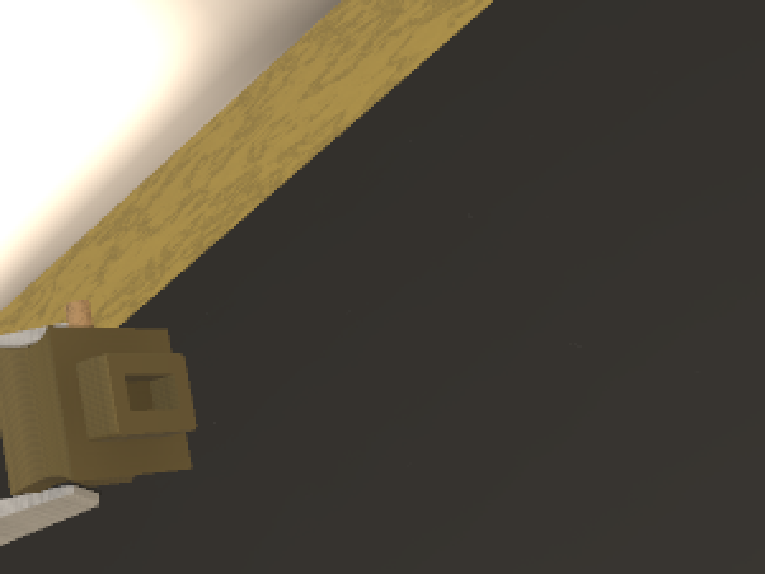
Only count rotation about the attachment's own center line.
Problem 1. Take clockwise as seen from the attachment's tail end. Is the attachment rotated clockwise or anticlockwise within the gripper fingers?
clockwise

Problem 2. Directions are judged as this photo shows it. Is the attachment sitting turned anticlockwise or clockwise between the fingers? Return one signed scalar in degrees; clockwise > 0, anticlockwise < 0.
-18
